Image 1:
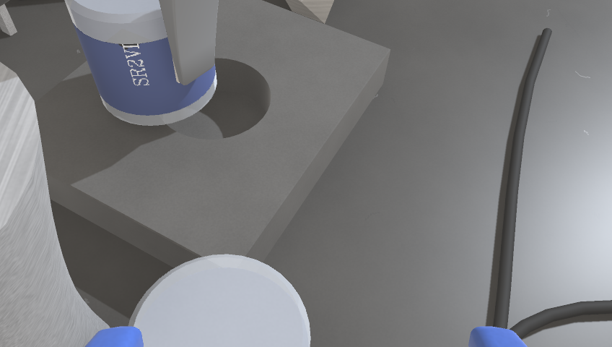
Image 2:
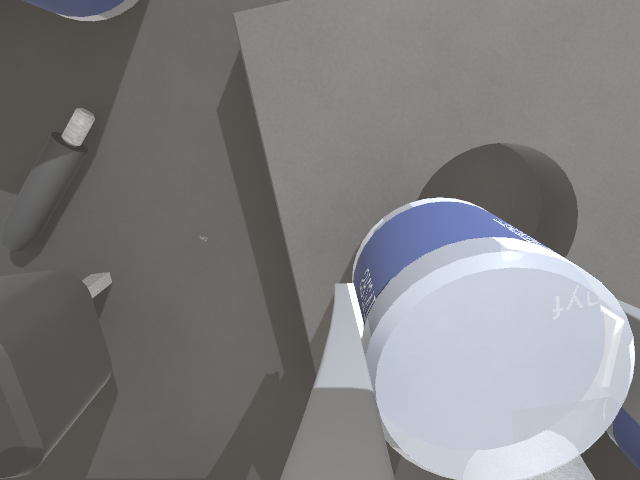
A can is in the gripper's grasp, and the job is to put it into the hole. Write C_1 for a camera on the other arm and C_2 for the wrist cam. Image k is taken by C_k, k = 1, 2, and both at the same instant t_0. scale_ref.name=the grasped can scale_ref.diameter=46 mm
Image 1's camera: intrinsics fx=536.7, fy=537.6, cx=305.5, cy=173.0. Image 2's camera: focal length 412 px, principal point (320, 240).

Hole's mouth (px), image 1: (213, 96)
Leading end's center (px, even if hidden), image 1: (160, 87)
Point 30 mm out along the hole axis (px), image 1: (206, 37)
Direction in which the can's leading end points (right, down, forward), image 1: [-0.02, 0.62, 0.78]
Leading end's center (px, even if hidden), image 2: (432, 276)
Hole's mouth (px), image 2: (493, 228)
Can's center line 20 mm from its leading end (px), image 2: (452, 307)
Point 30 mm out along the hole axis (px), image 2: (550, 264)
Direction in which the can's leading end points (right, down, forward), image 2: [0.03, -0.28, 0.96]
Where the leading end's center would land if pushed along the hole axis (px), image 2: (430, 272)
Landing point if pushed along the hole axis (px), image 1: (161, 93)
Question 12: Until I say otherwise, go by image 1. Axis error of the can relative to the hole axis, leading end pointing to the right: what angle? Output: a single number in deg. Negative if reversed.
1
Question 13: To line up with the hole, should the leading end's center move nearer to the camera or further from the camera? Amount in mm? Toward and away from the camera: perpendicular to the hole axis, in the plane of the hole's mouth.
6 mm nearer
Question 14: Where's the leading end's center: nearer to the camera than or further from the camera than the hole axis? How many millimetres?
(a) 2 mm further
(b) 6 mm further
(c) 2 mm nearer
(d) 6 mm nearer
b
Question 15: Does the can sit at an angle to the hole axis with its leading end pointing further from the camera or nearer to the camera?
Nearer
